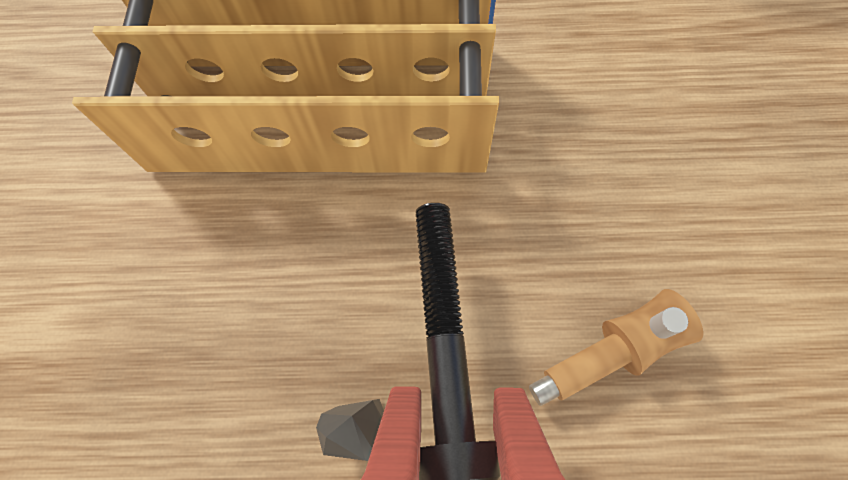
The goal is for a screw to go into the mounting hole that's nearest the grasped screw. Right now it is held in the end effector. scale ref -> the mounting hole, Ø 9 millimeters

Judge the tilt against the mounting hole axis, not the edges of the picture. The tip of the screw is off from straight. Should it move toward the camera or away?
toward
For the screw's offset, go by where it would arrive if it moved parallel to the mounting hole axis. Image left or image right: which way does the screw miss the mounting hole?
Image right
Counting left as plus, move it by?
0.6 mm
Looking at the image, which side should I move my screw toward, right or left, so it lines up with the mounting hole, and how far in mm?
Left, 0.6 mm
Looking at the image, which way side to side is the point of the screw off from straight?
Left
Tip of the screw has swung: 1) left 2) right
1
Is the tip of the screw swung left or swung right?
It's swung left.
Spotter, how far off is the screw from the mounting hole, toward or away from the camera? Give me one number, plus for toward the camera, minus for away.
-1.9 mm
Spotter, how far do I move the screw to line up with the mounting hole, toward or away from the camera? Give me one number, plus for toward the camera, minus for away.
+1.9 mm
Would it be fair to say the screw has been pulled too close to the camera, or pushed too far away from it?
pushed
